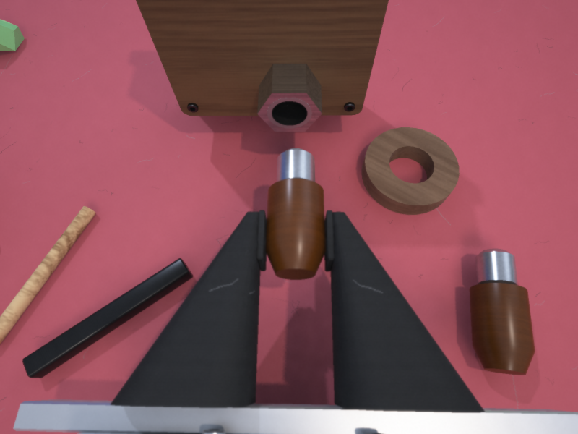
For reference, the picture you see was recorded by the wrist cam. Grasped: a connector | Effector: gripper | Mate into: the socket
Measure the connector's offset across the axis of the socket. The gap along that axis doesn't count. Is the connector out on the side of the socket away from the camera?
No

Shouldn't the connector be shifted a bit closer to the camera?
No

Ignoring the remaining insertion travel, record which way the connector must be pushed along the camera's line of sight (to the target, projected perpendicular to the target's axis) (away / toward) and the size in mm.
Away, 1.9 mm

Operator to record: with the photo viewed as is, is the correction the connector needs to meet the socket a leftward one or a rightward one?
Leftward

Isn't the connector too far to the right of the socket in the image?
Yes
